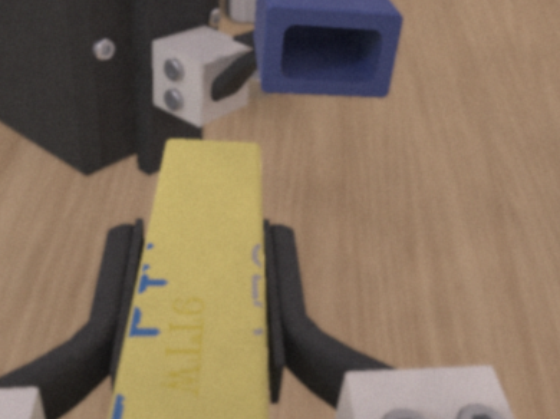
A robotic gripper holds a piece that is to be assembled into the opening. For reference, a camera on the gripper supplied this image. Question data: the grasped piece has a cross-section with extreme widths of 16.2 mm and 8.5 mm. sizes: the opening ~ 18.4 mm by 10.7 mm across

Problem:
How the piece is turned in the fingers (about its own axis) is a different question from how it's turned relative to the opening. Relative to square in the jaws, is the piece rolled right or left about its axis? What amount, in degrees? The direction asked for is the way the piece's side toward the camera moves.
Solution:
0°
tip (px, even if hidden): (213, 159)
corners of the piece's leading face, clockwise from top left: (170, 139), (257, 144), (254, 177), (170, 174)

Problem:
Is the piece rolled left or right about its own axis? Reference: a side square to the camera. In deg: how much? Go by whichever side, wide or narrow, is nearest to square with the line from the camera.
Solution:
left, 2°
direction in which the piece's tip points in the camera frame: [-0.11, -0.54, 0.84]

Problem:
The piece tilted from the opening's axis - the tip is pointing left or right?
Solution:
right
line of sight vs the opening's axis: 25°

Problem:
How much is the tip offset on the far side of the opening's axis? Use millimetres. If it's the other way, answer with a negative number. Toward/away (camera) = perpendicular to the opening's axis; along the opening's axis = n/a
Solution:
12.2

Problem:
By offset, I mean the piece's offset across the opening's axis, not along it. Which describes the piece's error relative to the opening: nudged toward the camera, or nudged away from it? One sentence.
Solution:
It's nudged away from the camera.

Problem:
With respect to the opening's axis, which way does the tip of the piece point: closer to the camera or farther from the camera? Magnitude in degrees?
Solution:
closer, 1°
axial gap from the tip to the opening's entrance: 9.3 mm
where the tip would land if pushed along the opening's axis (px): (213, 133)

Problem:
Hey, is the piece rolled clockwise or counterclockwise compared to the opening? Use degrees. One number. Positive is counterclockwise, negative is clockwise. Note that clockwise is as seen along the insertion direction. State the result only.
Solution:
0
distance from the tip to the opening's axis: 27.1 mm
